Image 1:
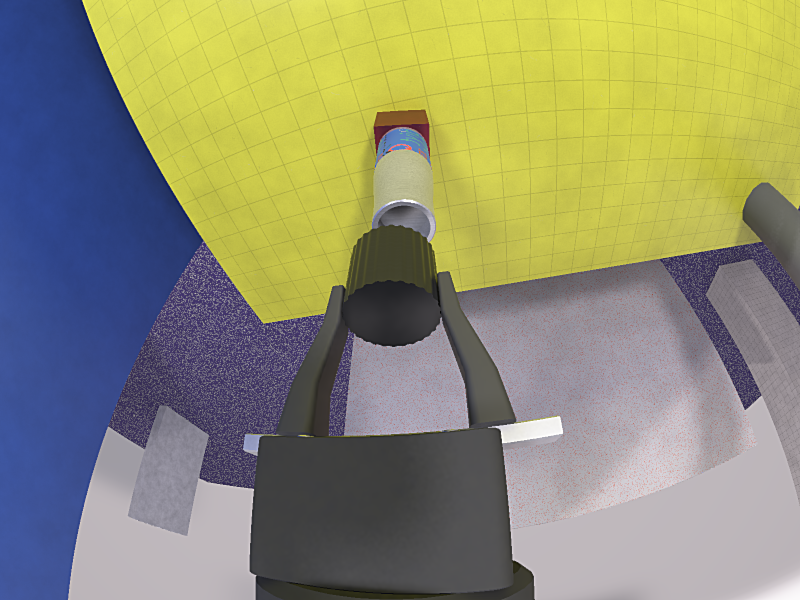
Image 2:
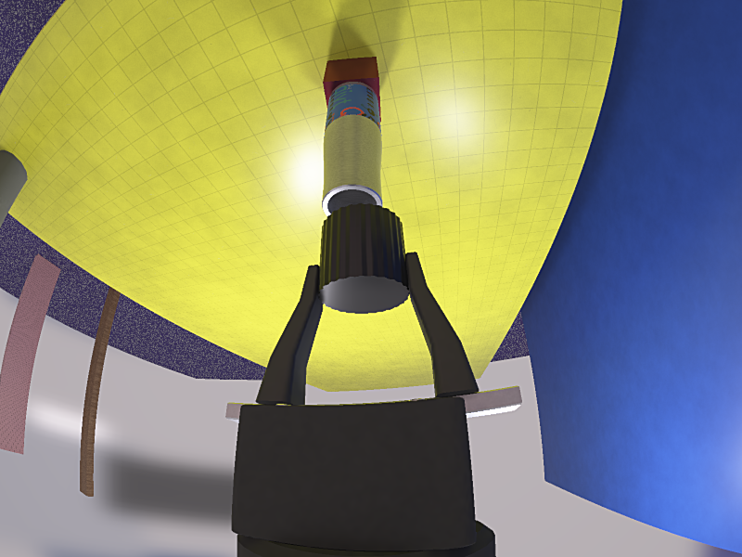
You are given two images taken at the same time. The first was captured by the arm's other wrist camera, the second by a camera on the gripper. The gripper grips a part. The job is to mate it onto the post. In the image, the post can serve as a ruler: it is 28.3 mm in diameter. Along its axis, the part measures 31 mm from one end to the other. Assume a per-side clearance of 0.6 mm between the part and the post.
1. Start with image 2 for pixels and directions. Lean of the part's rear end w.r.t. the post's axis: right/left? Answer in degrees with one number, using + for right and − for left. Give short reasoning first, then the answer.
Leading end at (362,229)
30 mm back along its center line: (363,294)
If it were straight, that would be at (363,294)
The difference has a component of 0.1 px right
At about 2.68 px/mm, that's 0.1 / 2.68 = 0.0 mm
Its rear end leans asin(0.0 / 30) = 0° that way
Answer: 0
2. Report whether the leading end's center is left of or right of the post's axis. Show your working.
Leading end at (362,229), post at (352,206)
Gap along the axis ≈ 16.8 mm
Pushed straight on, it lands at (361,200)
Its miss has a component of 9.6 px right
Scale that way ≈ 2.18 px/mm
Offset = 9.6 / 2.18 = 4.4 mm
Answer: Right
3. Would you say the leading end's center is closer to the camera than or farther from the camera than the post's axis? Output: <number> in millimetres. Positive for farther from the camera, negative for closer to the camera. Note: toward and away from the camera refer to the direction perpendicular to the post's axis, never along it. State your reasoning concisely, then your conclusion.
Image 2: leading end at (362,229), post at (352,206)
Image 1: leading end at (393,259), post at (403,228)
Let g be the gap along the axis, d the offset away from image 2's camera, and s the offset to the right in image 2
s ≈ 4.4 mm
In image 2 it looks 9.8 mm out along the axis: 0.75 g + 0.66 d - 0.01 s = 9.8
In image 1 it looks 12.7 mm out along the axis: 0.56 g - 0.83 d - 0.04 s = 12.7
Solving: g = 16.8 mm, d = -4.2 mm
Answer: -4.2
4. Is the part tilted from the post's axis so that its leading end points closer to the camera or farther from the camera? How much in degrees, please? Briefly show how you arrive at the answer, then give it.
If it were straight, the part would be seen about 53° from end-on
It's seen about 53° from end-on
Its rear end leans 53 - 53 = 0°
Answer: 0°
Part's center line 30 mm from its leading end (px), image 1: (391,314)
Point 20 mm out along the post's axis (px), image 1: (404,256)
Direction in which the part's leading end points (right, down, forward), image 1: [0.00, -0.71, 0.70]
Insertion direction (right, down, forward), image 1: [0.00, -0.72, 0.69]
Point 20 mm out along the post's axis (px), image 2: (352,241)
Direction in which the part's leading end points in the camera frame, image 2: [-0.03, -0.88, 0.47]
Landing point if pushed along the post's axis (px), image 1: (393,235)
